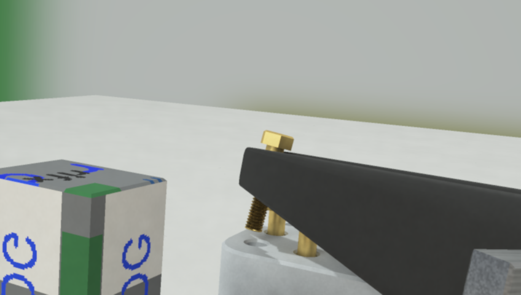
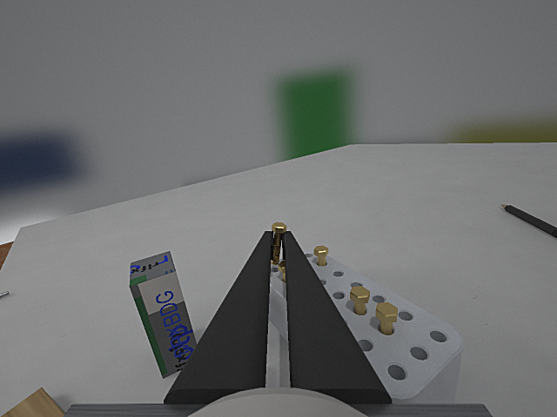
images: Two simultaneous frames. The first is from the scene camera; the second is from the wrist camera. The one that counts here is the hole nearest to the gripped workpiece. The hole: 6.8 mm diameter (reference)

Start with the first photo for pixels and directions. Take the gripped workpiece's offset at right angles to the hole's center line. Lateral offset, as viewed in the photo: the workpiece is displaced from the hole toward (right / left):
Left

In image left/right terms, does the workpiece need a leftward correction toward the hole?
No

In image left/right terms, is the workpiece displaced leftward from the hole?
Yes

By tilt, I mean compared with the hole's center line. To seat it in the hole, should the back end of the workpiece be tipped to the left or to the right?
left

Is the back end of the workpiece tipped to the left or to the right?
right

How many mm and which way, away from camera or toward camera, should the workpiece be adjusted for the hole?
2.2 mm toward the camera.

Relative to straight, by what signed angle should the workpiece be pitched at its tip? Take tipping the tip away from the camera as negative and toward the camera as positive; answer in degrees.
-7°

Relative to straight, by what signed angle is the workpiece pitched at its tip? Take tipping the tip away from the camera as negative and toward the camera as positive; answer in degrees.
+7°

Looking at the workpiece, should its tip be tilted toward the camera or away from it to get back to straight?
away
